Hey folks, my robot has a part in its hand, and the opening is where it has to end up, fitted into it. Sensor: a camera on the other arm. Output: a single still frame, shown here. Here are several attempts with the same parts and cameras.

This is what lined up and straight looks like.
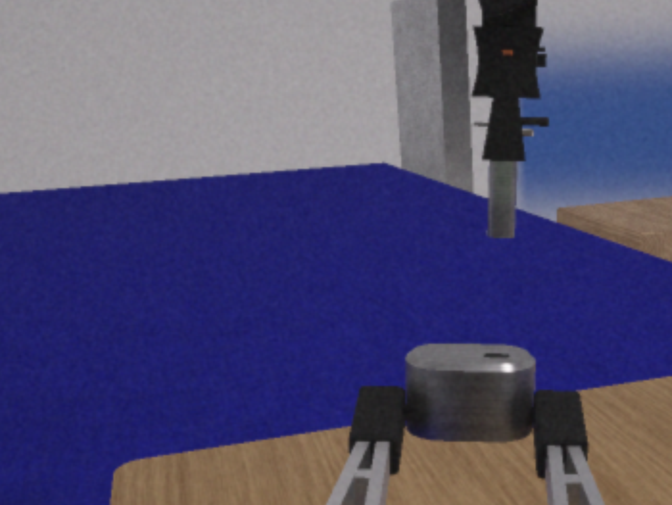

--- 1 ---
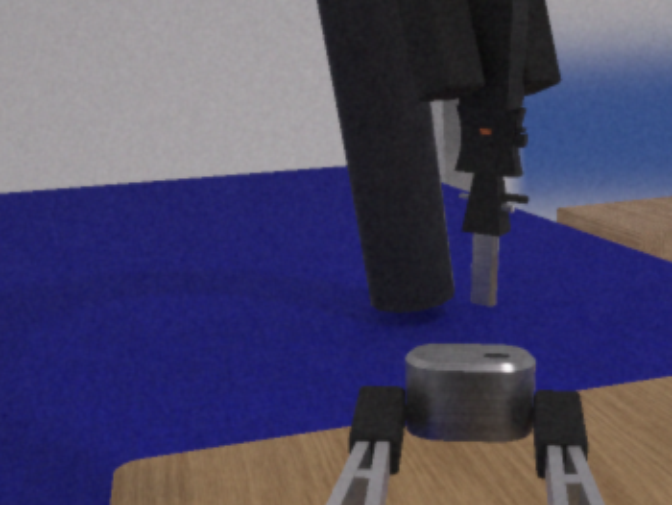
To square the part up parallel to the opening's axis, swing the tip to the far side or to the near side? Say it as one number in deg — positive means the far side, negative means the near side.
-3.1
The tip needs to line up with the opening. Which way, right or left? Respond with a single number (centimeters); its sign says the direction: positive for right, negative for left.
0.3
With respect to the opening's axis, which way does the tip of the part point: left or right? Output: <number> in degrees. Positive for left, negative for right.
0.7
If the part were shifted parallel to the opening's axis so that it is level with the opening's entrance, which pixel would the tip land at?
[481, 353]

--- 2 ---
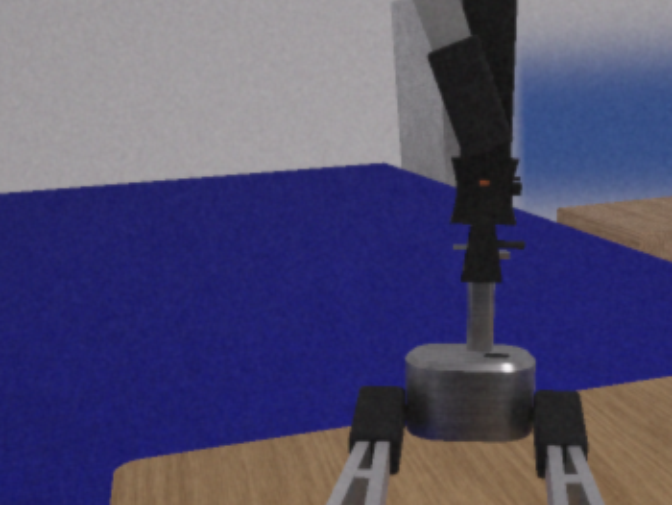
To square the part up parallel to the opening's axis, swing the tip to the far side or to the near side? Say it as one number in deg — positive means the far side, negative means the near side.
0.0
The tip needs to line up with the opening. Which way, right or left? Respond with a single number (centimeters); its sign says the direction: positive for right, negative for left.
0.4
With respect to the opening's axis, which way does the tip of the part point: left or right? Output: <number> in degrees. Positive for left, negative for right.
0.0
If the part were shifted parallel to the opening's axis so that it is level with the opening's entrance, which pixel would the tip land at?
[479, 356]

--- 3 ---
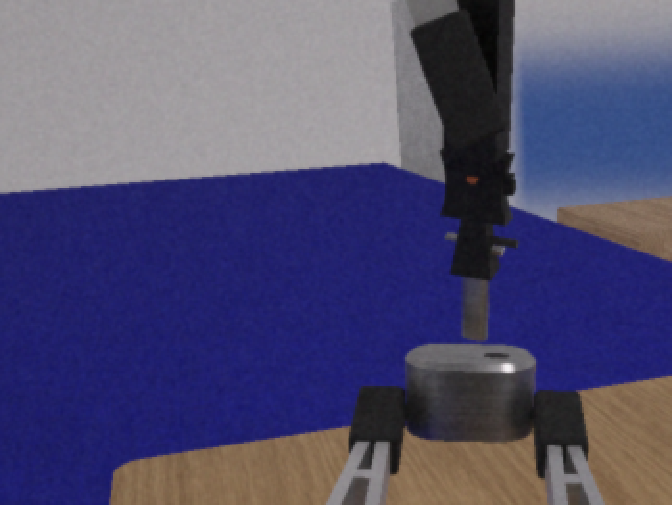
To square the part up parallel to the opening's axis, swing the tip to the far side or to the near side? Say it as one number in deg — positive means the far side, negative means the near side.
-15.0
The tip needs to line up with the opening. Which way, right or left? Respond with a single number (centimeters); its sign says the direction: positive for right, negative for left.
0.5
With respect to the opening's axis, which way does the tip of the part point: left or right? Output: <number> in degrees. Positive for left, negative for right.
-0.5
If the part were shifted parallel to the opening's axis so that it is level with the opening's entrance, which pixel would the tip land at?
[473, 359]

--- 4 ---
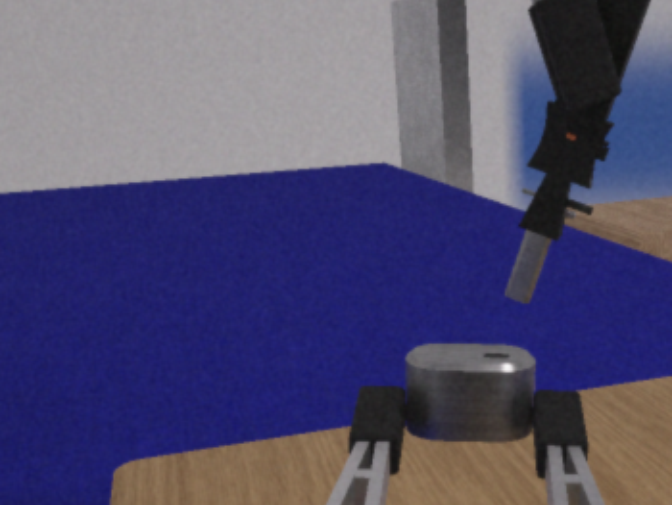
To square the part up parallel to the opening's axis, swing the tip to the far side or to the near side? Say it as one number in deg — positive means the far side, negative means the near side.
-4.9
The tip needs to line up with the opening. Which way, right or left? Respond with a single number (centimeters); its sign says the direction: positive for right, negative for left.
-0.4
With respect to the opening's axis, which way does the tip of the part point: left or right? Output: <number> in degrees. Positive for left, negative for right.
15.8
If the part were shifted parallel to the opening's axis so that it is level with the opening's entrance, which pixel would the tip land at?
[514, 353]

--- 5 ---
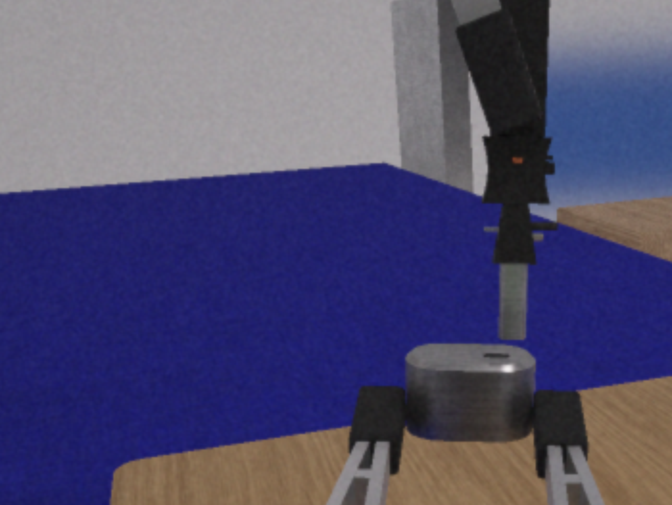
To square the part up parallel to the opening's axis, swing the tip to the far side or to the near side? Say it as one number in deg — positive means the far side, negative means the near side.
7.6
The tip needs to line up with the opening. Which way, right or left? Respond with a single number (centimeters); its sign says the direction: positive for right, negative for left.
-0.3
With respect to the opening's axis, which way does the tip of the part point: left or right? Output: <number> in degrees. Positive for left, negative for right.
-0.8
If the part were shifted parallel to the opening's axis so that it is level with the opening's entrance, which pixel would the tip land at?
[510, 366]

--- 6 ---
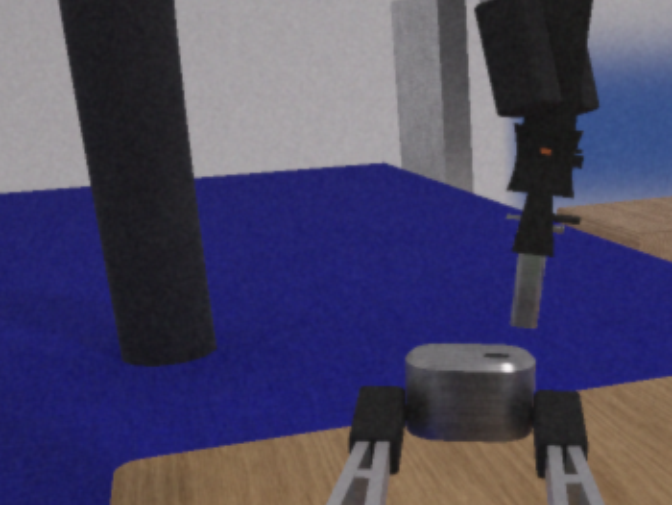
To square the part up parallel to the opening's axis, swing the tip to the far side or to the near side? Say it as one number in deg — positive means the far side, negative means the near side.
2.6
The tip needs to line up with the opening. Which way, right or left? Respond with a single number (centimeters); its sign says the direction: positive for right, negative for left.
-0.5
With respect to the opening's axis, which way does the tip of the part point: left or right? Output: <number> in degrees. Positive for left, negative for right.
4.6
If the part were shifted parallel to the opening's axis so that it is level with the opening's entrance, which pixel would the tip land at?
[521, 362]

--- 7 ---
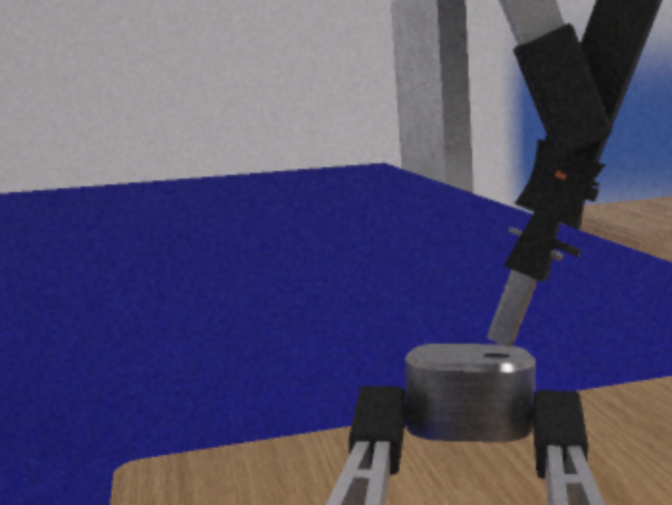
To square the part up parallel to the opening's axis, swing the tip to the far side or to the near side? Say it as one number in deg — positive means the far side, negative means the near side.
-0.3
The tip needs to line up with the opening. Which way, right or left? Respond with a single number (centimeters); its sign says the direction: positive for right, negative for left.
0.0
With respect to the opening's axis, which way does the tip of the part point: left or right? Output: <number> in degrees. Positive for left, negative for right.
18.0
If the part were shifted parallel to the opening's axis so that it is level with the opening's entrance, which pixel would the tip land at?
[498, 368]
